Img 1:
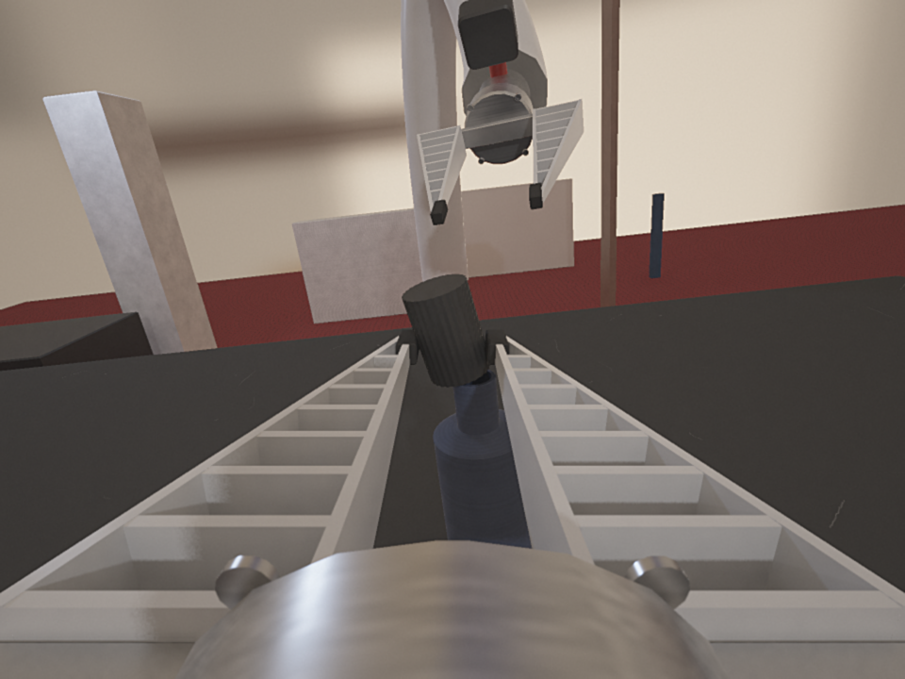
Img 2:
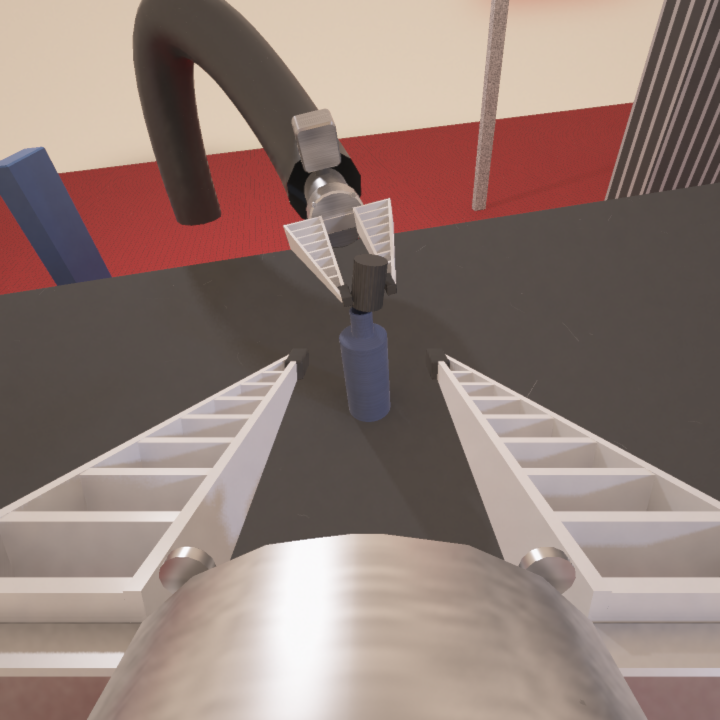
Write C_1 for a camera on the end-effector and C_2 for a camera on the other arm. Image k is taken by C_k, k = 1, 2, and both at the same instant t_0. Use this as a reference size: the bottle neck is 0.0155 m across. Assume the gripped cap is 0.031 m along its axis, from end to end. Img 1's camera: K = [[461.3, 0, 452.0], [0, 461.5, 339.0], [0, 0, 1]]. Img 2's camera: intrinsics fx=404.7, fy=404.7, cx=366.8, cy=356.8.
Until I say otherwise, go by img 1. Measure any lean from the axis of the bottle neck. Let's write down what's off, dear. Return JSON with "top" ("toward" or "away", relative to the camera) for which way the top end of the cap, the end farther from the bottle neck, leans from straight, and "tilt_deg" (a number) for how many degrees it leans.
{"top": "toward", "tilt_deg": 4}
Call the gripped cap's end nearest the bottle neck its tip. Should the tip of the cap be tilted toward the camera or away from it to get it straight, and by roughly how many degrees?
Toward the camera, 4°
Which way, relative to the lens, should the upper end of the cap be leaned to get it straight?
Away from the lens
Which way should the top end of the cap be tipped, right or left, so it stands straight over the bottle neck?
It should be tipped right.
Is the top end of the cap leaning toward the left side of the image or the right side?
Left side
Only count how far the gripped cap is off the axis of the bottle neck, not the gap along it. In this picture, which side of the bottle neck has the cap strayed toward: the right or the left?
It has strayed toward the left.
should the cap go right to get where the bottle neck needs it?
yes
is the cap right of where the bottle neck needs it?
no
